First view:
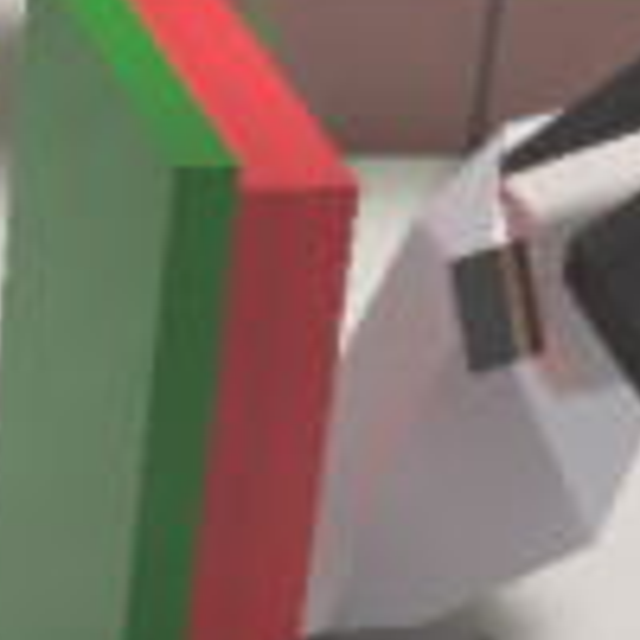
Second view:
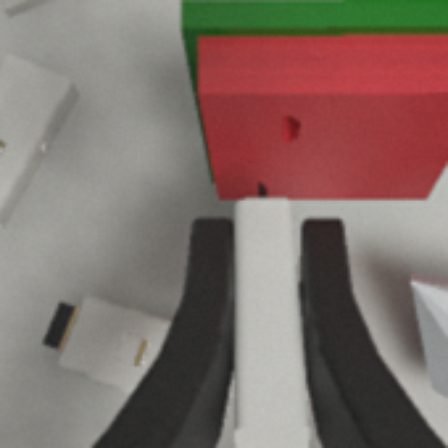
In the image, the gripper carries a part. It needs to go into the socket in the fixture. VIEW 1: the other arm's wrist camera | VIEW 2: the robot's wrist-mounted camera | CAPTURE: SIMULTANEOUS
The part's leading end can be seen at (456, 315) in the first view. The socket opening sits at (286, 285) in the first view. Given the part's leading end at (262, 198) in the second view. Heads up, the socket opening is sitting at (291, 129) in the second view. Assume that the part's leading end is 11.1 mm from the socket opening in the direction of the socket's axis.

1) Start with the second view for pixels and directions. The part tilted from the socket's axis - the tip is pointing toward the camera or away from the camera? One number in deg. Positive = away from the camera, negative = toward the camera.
17
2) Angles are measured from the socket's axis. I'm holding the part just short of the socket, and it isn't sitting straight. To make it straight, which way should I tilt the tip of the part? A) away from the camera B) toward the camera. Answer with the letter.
B
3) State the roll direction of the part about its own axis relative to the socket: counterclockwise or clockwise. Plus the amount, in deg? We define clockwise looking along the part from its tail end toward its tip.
0°
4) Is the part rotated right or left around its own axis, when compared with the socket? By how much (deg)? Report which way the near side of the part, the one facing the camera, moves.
0°
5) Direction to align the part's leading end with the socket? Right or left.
right
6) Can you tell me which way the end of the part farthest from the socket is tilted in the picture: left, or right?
Right
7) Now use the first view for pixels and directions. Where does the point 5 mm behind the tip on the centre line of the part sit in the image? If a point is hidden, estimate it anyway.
(524, 293)
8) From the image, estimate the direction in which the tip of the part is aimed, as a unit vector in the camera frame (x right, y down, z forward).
[-0.95, 0.30, 0.00]
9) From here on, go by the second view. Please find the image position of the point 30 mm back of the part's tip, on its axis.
(269, 380)
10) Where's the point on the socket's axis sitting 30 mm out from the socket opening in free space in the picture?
(294, 319)
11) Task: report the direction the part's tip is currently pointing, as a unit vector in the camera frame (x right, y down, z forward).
[-0.03, -0.84, 0.54]
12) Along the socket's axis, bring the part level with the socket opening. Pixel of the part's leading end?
(262, 131)
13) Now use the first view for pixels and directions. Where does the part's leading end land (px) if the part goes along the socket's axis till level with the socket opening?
(302, 317)
